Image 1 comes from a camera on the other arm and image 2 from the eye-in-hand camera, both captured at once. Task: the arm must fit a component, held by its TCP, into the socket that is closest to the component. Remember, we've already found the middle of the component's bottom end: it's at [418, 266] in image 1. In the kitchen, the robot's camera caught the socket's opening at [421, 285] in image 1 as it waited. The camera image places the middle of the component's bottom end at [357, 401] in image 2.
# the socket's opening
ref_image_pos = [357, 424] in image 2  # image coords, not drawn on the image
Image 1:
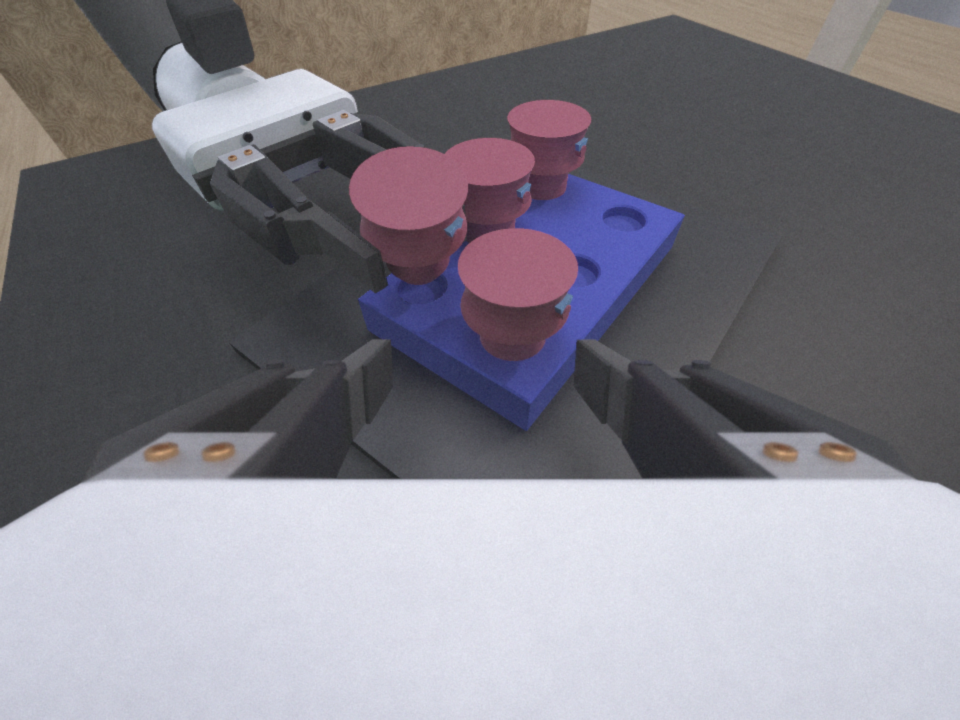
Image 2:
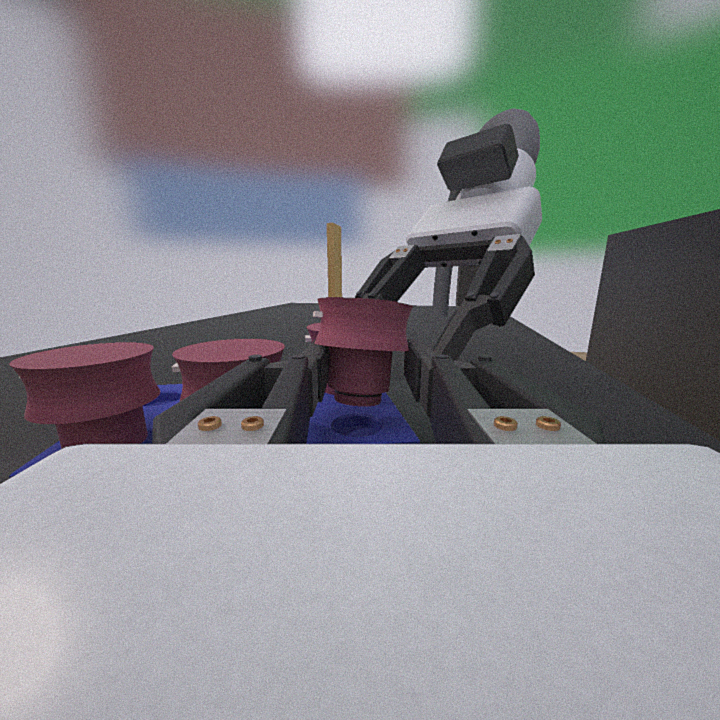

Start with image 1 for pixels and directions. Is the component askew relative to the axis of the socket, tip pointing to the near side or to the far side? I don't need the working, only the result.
far side
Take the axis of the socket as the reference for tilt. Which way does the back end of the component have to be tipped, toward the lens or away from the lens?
Away from the lens
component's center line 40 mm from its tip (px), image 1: [410, 200]
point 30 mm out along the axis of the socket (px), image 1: [413, 234]
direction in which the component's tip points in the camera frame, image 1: [-0.03, 0.46, 0.89]
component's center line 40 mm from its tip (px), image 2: [363, 318]
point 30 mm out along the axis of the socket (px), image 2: [357, 365]
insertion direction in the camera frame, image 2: [0.00, 0.97, 0.25]
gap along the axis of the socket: 12.1 mm
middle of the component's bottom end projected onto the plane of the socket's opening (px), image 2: [357, 424]
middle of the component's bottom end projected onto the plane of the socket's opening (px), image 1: [421, 285]
